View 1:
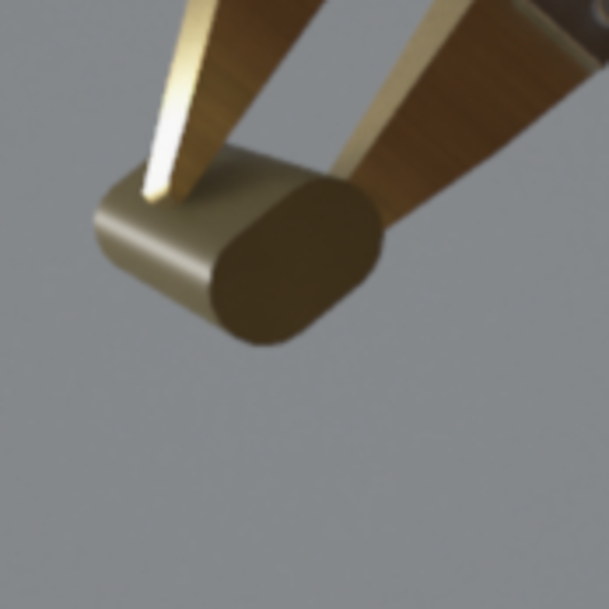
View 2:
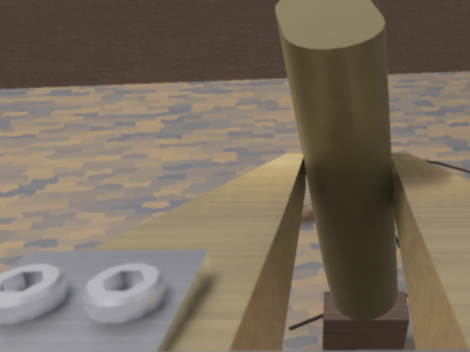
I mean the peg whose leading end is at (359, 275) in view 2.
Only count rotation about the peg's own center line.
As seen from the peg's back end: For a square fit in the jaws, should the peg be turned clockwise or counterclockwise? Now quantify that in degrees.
clockwise, 13°
